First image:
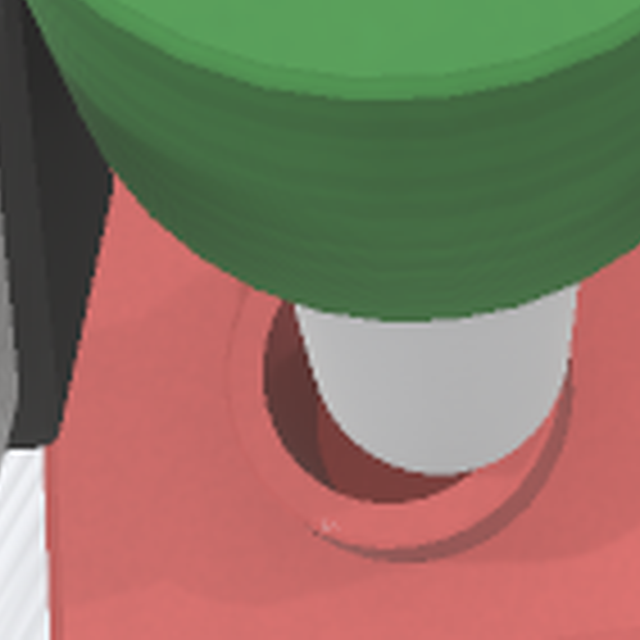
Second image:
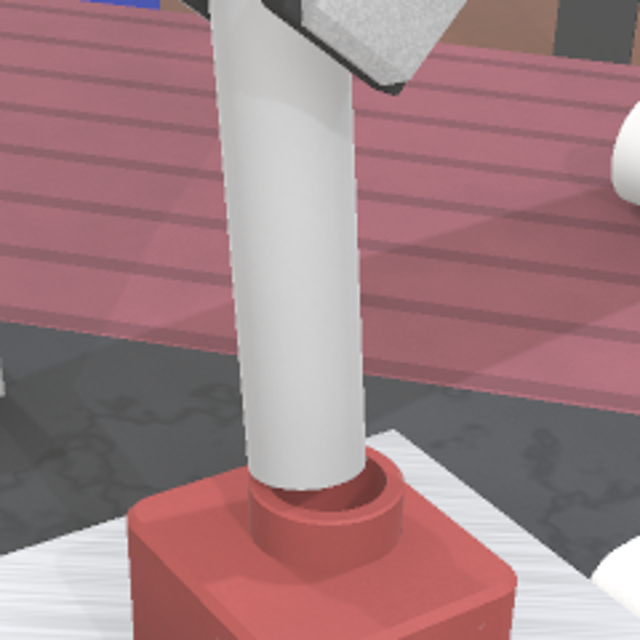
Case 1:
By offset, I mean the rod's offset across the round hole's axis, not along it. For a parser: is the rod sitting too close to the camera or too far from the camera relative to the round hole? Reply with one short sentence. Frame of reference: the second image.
It is too far from the camera.
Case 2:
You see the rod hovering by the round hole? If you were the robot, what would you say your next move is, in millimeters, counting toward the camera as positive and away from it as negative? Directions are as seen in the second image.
+2.2 mm
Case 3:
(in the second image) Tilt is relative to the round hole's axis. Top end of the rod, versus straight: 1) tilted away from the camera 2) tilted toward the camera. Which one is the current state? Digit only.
1
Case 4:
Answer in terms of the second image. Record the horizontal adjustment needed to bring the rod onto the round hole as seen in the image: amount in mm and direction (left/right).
2.7 mm right
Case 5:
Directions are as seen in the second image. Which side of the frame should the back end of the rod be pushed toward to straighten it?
Right
